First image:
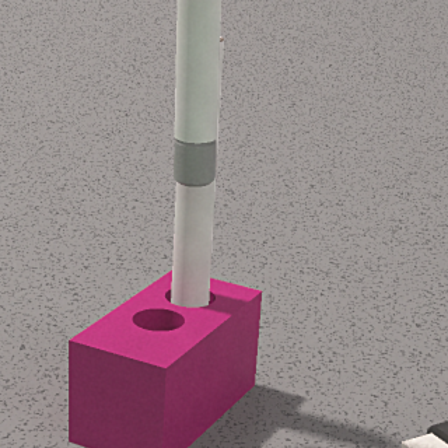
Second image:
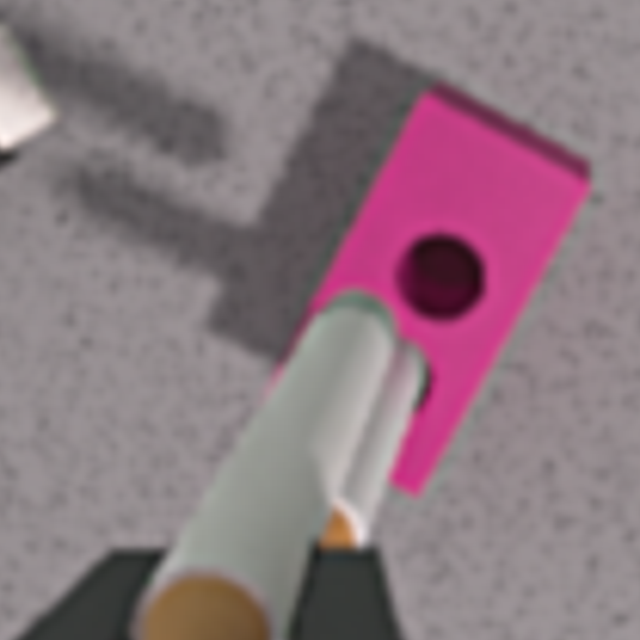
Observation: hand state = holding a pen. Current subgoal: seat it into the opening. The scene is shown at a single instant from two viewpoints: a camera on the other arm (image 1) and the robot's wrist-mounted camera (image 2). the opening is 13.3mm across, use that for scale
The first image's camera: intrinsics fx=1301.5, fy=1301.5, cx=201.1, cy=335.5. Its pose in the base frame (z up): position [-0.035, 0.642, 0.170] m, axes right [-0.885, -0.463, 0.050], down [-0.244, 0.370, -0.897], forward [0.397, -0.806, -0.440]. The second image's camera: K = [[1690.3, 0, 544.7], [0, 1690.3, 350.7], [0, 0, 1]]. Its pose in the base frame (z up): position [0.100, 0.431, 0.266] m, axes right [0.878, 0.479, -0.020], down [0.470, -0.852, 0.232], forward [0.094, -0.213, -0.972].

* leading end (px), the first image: (194, 181)
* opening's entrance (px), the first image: (158, 319)
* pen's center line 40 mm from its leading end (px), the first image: (199, 12)
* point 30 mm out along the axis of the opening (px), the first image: (163, 207)
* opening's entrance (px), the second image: (440, 277)
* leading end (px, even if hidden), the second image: (357, 328)
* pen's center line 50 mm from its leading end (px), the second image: (299, 446)
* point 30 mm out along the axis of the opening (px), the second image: (421, 323)
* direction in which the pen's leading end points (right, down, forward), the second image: [0.00, -0.23, 0.97]
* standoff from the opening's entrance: 37 mm
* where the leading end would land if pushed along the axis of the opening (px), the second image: (390, 271)
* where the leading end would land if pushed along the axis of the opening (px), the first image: (187, 322)
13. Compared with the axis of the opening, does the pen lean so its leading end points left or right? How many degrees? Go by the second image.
left, 1°
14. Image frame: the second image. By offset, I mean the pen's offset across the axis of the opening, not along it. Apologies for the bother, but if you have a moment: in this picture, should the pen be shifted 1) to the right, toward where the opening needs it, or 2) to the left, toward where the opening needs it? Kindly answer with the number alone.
1
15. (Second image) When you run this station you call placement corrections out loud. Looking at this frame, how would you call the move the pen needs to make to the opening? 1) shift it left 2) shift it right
2
